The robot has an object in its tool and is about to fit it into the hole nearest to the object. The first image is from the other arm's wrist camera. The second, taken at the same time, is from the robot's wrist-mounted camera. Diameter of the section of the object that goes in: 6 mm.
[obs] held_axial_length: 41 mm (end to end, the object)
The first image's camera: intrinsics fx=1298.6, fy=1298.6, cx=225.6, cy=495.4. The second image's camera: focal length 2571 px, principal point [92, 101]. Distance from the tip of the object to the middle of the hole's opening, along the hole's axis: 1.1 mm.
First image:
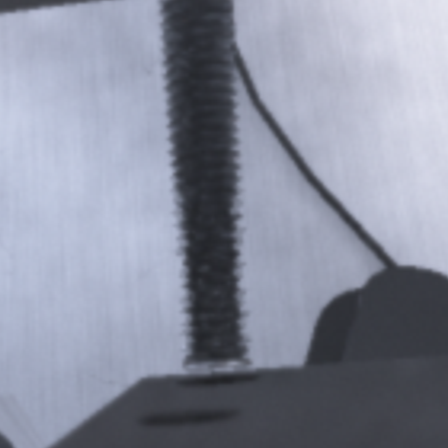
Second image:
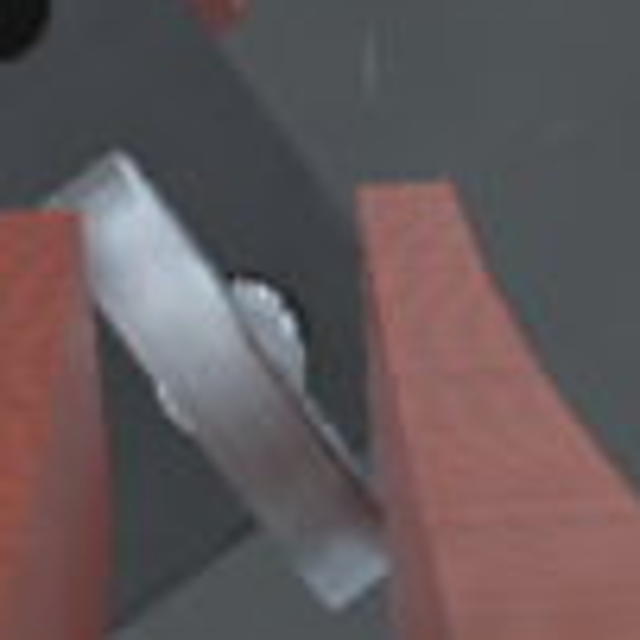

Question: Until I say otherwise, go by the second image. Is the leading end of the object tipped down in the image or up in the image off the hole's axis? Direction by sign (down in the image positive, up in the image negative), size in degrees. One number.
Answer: -2
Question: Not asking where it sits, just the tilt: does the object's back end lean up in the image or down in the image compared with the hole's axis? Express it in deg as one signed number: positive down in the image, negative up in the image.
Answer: +2
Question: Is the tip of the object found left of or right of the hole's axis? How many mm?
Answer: Left, 0.1 mm
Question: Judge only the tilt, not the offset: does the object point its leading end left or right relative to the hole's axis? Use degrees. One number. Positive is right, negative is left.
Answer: 0
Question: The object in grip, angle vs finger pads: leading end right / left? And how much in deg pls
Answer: 0 deg
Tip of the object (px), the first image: [217, 366]
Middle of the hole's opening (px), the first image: [218, 379]
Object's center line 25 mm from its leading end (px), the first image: [198, 45]
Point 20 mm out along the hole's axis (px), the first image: [198, 126]
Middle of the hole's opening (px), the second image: [241, 343]
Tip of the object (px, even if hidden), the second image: [237, 340]
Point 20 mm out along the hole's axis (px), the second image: [233, 345]
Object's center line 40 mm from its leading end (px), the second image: [224, 384]
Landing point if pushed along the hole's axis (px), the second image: [238, 340]
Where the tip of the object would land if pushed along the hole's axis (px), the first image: [218, 380]
